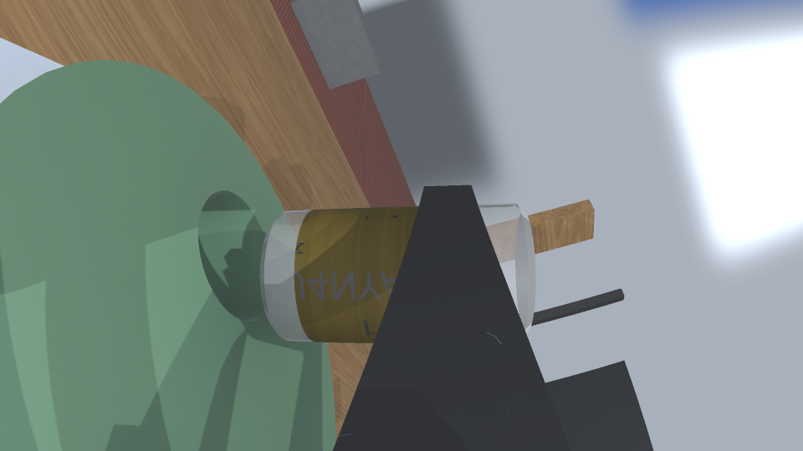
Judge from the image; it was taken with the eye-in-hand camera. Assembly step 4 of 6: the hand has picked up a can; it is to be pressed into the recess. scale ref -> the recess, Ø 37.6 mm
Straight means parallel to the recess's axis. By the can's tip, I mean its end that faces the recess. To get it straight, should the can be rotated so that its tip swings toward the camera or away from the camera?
Away from the camera
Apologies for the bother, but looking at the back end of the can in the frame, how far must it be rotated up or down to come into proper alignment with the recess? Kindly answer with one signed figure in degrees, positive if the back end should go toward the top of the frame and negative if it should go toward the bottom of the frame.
+13°
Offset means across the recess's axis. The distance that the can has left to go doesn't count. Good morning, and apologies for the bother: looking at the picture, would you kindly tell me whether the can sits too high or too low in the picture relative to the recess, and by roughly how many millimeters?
Too low, by 8.5 mm
